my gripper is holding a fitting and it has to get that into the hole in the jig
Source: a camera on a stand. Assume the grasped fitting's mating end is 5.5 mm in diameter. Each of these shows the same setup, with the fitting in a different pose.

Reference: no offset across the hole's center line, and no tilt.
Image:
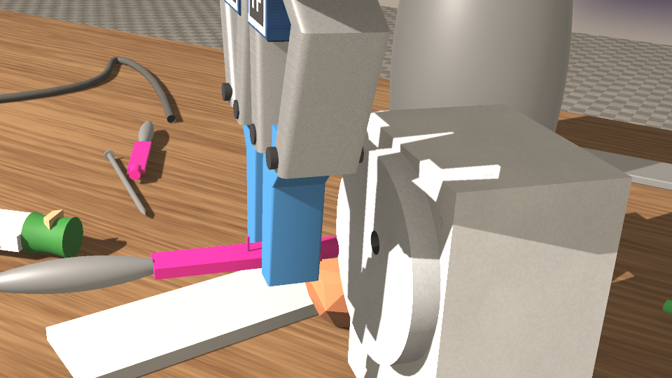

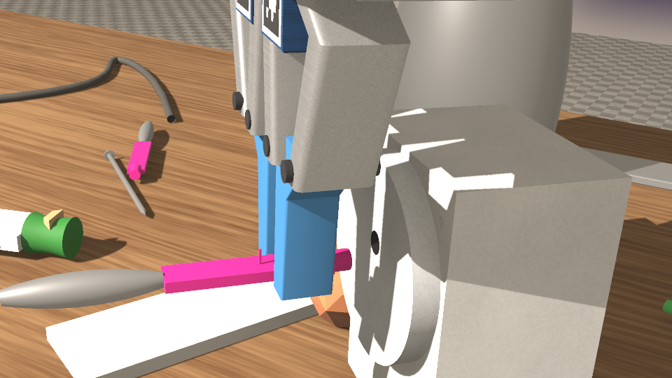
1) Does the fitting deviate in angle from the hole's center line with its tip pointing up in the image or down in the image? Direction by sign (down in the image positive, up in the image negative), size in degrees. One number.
0
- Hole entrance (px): [375, 242]
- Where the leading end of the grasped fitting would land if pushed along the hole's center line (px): [382, 255]
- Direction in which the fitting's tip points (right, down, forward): [0.95, -0.08, 0.30]

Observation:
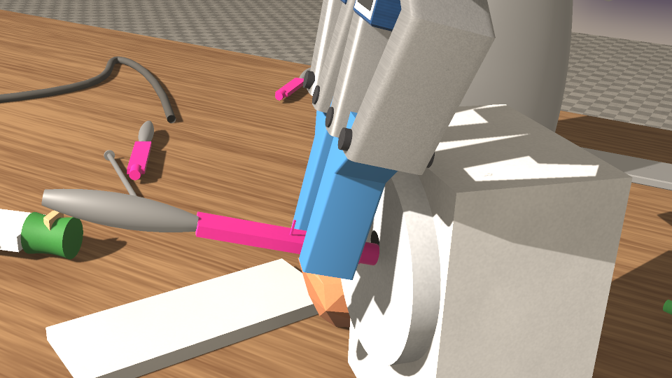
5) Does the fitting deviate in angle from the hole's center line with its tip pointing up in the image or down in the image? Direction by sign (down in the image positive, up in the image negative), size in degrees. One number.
15
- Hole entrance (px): [375, 242]
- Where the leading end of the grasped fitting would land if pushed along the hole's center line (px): [381, 254]
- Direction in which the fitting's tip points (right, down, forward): [0.95, 0.18, 0.26]

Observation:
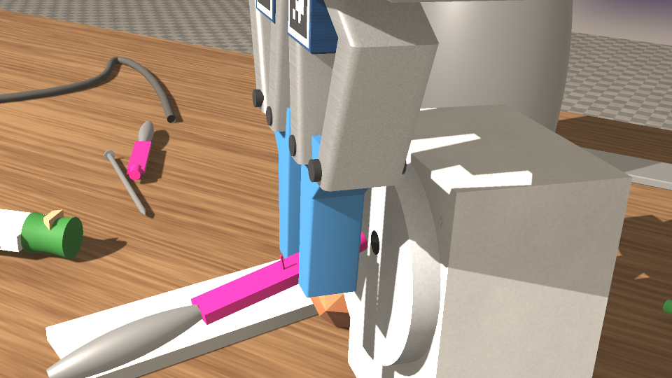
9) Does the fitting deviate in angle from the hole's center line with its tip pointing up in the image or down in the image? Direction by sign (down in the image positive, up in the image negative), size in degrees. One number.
-16
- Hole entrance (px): [375, 242]
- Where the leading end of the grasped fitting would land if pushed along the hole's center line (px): [375, 238]
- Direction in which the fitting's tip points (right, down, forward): [0.85, -0.34, 0.41]

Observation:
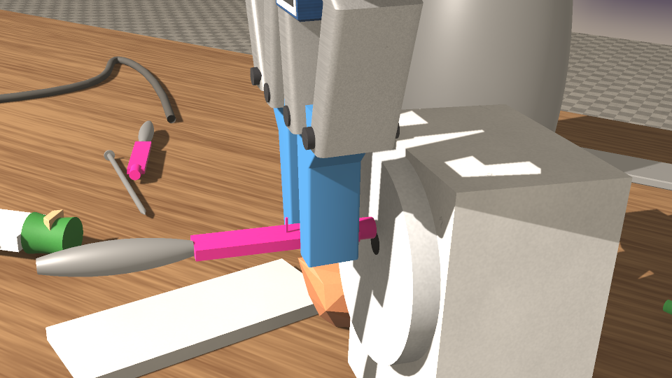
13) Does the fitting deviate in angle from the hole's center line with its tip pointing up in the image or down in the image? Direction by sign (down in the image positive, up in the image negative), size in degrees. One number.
-1
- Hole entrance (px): [375, 242]
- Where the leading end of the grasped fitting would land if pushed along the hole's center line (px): [377, 226]
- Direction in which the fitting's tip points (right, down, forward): [0.95, -0.10, 0.29]

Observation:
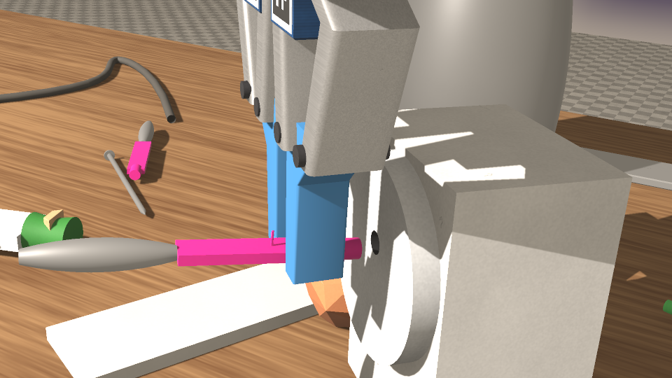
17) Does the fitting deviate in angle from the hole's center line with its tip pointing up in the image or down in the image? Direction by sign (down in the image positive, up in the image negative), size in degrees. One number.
4
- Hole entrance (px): [375, 242]
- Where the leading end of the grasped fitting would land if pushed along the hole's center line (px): [377, 246]
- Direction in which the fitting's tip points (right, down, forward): [0.96, 0.00, 0.28]

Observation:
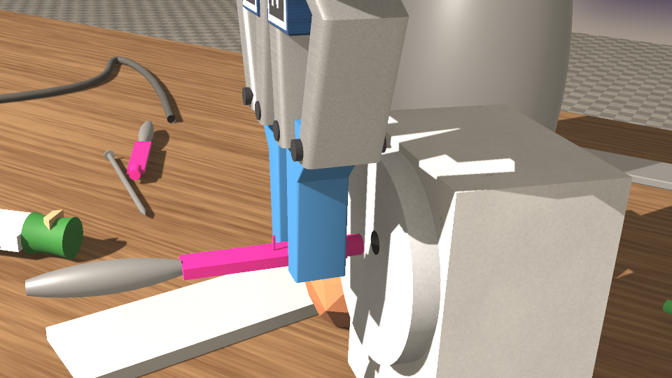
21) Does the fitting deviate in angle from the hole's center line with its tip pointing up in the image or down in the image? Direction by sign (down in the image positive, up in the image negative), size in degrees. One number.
-1
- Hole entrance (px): [375, 242]
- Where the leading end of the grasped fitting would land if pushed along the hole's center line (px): [375, 242]
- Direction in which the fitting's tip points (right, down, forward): [0.95, -0.10, 0.29]

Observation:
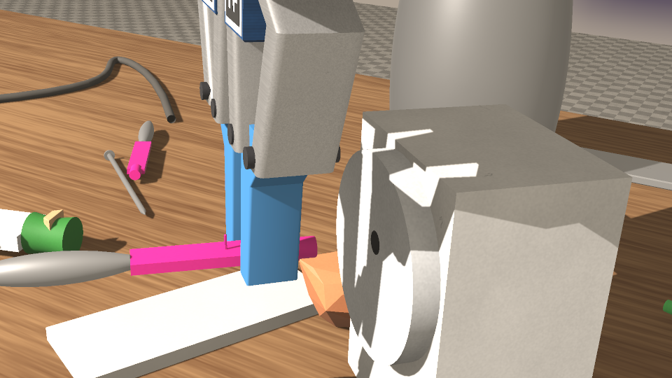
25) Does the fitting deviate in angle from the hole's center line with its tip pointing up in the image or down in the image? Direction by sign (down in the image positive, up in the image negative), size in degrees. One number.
1
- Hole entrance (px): [375, 242]
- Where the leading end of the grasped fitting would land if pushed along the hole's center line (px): [372, 240]
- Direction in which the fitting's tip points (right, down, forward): [0.97, -0.07, 0.23]
